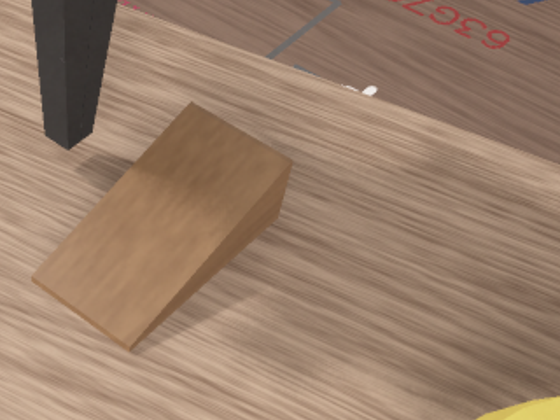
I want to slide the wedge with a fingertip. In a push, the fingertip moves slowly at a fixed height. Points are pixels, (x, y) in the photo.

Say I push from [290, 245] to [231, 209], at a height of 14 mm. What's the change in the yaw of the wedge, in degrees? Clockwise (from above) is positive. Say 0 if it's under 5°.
-6
